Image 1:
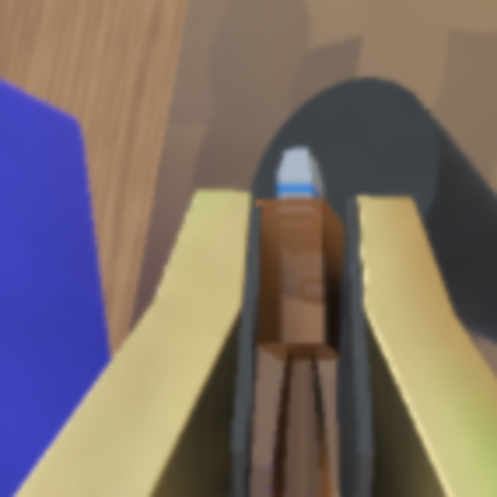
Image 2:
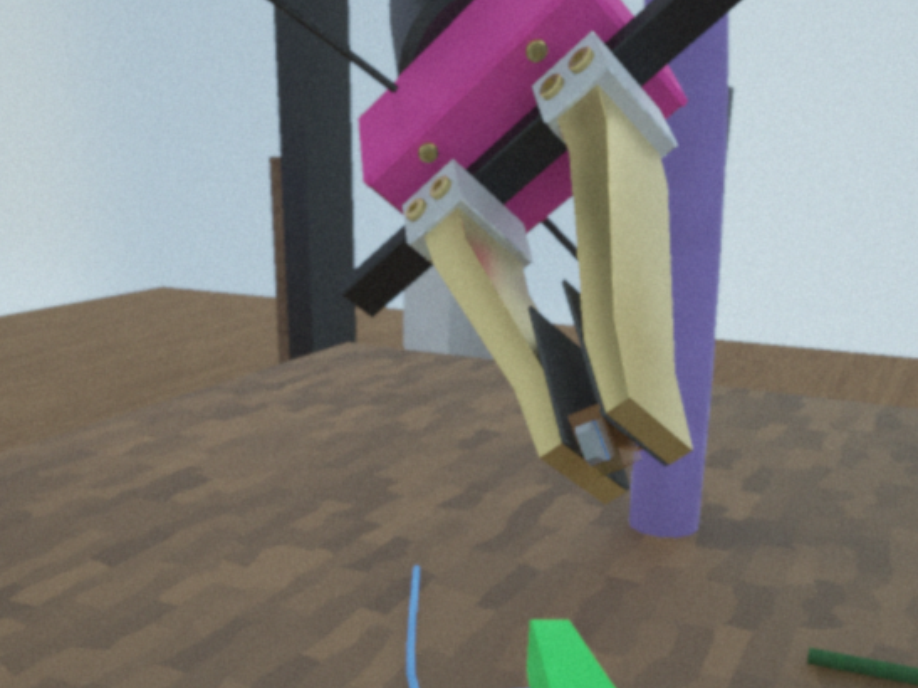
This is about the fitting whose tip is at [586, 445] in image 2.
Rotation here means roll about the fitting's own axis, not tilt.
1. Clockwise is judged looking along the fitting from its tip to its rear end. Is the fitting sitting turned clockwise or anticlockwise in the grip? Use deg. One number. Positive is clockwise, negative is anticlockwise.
12.2
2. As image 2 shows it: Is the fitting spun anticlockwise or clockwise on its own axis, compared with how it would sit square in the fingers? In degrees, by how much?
clockwise, 12.2°
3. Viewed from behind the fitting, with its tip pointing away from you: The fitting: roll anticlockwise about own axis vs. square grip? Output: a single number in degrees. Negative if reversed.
12.2
